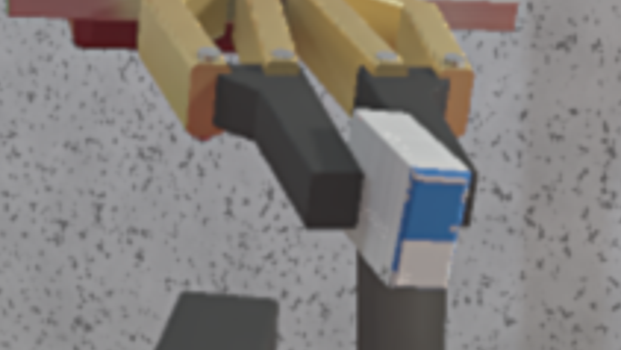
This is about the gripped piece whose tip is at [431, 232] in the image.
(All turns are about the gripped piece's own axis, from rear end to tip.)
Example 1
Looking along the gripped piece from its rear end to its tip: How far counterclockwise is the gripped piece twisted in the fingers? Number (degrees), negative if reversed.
5
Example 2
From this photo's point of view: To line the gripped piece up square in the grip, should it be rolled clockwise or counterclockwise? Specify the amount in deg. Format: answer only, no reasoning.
counterclockwise, 5°
